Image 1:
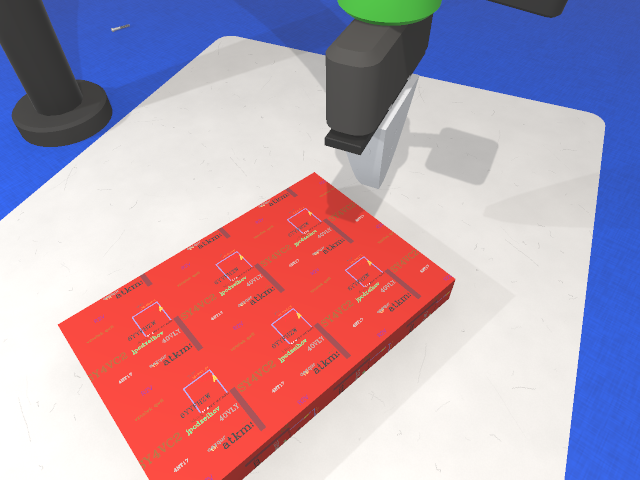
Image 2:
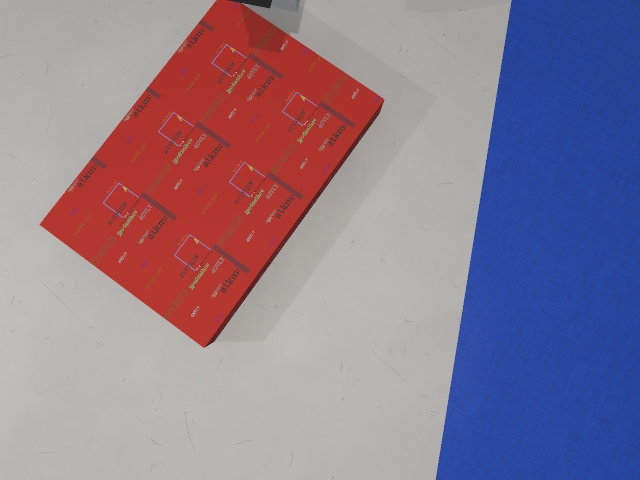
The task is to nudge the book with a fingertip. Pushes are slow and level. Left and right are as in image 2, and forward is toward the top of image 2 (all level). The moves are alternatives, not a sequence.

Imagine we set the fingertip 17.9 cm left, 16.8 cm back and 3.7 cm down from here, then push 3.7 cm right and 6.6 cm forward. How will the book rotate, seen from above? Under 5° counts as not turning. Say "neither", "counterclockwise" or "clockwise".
clockwise

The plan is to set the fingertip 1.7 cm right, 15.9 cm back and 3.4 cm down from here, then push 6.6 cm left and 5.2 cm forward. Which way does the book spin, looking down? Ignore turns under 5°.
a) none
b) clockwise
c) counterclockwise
a

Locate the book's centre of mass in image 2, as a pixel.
[218, 166]
